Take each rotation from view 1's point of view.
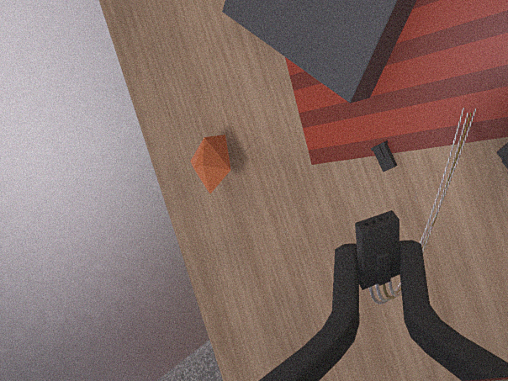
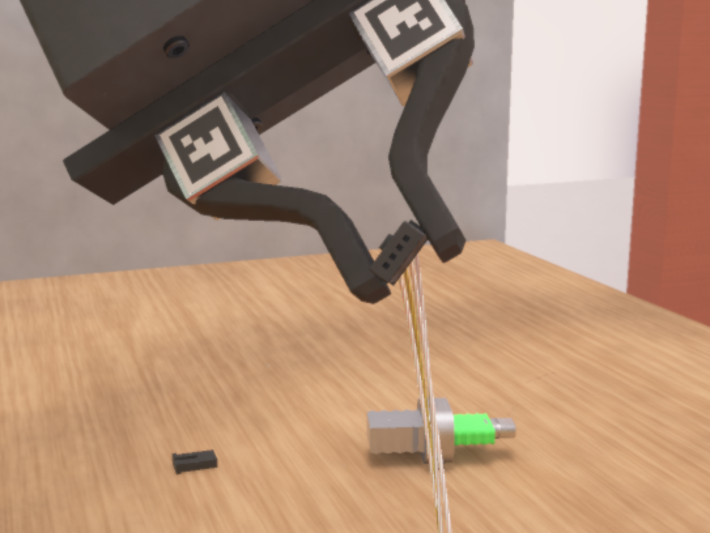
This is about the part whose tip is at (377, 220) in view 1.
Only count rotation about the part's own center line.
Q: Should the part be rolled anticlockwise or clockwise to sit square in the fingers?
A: Clockwise
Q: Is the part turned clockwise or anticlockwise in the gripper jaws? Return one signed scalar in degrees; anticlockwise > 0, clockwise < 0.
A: 23
